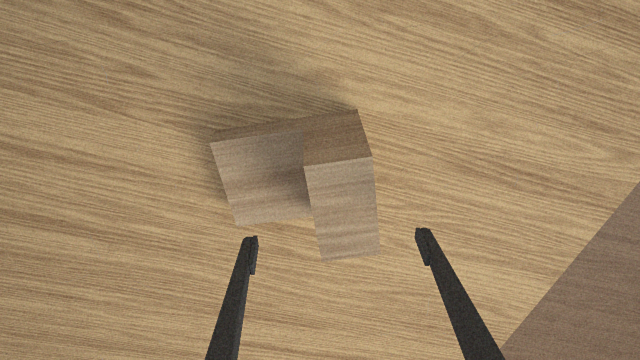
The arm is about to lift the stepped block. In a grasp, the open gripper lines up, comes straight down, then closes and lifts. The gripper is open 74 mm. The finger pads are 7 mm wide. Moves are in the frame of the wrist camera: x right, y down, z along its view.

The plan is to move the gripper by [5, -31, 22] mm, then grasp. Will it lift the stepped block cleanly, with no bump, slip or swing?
Yes

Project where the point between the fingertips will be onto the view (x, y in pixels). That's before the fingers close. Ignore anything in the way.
[344, 172]

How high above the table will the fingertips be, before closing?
35 mm

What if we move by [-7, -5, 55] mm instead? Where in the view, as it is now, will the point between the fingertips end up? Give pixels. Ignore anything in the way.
[321, 214]

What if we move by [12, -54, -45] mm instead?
[376, 103]
